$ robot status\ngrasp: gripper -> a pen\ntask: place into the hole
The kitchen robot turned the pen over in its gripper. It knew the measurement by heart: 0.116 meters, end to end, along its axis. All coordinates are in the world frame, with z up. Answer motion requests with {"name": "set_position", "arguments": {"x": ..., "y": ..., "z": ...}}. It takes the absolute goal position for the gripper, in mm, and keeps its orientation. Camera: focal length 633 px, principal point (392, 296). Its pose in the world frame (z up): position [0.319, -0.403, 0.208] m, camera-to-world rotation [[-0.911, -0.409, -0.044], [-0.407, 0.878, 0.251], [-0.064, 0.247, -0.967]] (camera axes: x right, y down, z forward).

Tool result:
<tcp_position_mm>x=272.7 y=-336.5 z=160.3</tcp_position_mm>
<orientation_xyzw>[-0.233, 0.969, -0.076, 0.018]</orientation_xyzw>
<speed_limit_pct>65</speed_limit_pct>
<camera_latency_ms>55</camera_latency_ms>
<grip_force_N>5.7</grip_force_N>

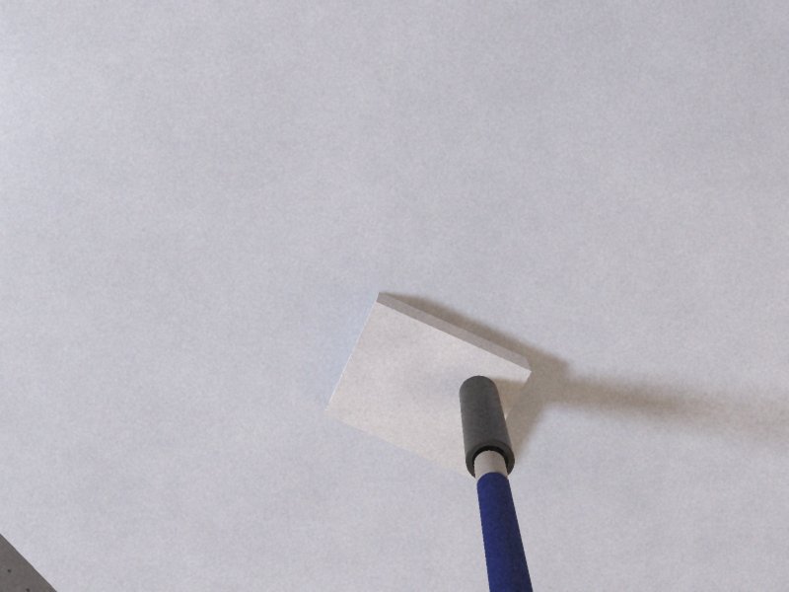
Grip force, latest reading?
5.7 N
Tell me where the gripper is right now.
x=272.7 y=-336.5 z=160.3
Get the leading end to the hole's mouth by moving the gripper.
{"name": "set_position", "arguments": {"x": 272.5, "y": -336.8, "z": 160.1}}
